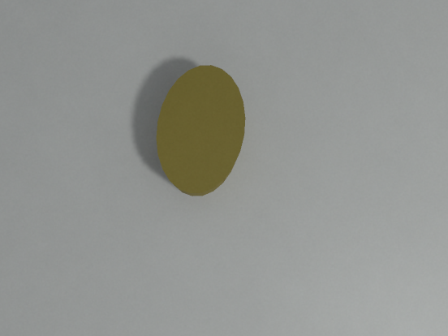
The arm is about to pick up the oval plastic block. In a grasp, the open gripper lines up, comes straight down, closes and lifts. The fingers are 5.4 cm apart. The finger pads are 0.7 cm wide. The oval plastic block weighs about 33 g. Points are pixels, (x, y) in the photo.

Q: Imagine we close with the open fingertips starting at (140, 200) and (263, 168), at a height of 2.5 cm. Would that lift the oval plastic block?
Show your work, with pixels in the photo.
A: Way in: clear.
Between the pads: nothing. They close 0.3 cm short of it.
Answer: No
